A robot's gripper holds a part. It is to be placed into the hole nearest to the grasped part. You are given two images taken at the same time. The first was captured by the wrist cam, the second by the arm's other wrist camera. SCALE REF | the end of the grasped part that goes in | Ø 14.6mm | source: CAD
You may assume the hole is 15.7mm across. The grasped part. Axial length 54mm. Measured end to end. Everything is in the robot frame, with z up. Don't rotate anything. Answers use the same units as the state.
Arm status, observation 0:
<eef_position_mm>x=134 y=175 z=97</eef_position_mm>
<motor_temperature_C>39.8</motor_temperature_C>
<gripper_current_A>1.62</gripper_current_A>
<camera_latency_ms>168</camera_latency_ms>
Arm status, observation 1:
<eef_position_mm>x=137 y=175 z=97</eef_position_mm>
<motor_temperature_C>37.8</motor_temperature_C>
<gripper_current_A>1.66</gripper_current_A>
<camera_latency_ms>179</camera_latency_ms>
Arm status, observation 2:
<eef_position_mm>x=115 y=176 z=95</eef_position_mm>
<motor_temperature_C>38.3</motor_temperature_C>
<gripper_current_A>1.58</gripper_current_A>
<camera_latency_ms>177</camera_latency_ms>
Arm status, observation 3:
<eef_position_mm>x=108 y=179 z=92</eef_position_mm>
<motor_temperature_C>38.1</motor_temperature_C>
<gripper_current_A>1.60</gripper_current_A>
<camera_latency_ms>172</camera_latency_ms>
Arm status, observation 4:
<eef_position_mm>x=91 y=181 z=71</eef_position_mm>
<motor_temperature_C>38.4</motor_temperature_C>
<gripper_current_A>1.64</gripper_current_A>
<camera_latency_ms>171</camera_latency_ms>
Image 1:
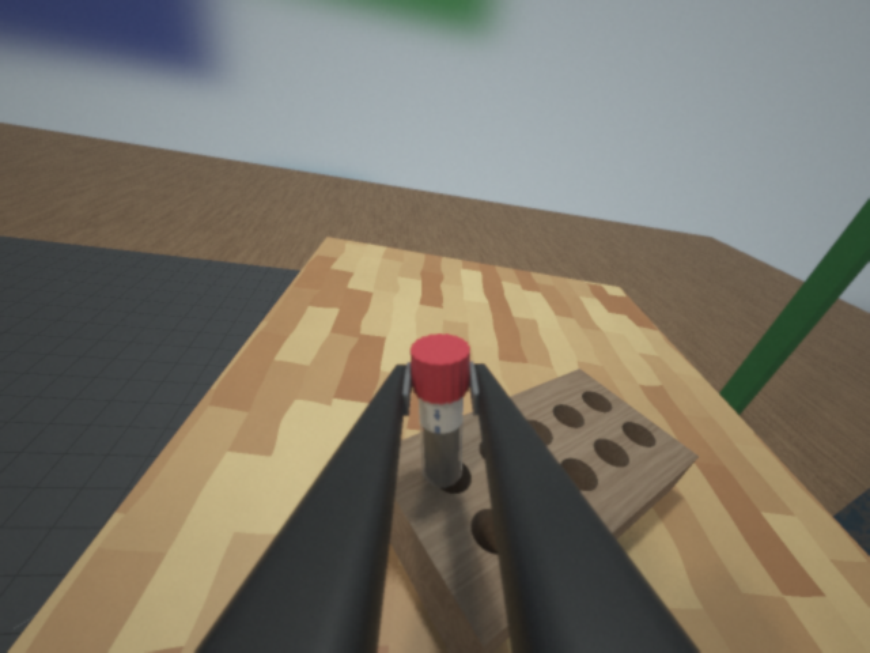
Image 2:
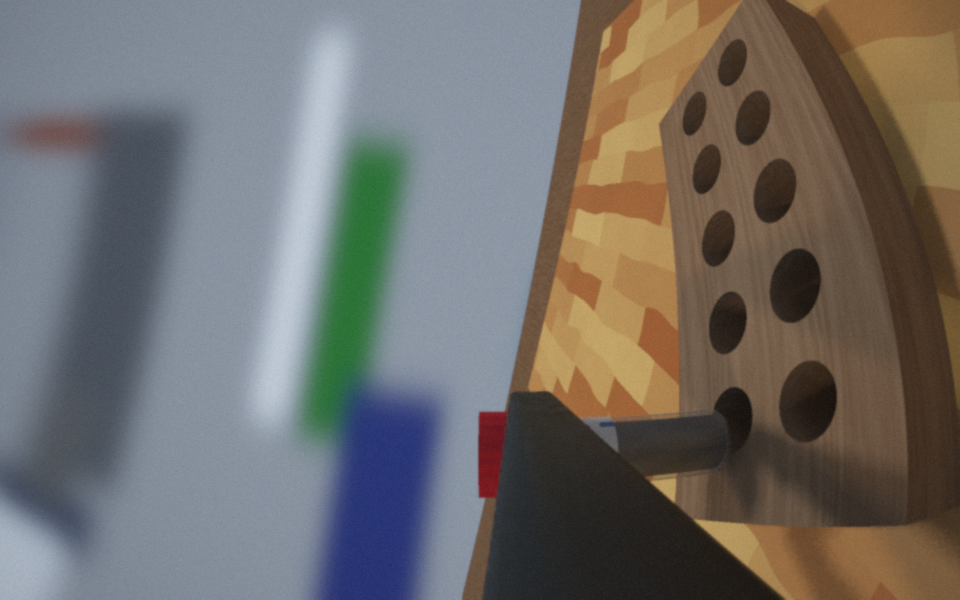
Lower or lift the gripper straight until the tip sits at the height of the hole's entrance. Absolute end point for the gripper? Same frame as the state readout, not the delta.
x=91 y=181 z=67
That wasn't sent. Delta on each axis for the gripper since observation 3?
x=-17 y=2 z=-21
